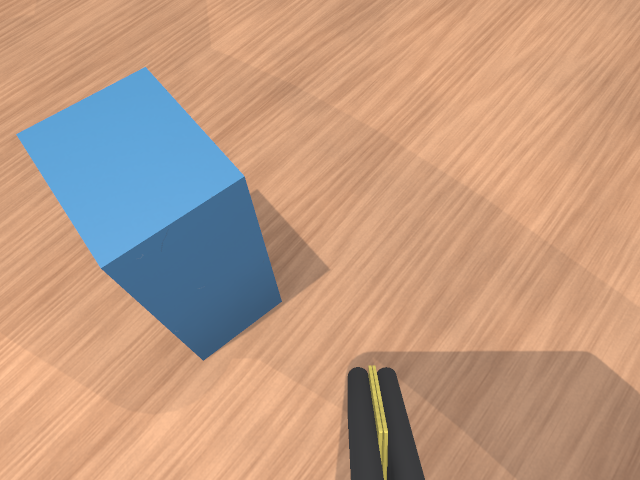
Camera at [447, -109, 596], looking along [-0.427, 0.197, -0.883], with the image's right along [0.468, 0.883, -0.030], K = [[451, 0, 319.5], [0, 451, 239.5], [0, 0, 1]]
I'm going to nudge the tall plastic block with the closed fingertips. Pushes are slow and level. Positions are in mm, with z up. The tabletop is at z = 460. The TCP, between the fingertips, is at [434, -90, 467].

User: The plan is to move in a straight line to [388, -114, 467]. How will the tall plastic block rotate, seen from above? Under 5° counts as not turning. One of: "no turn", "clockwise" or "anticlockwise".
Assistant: no turn
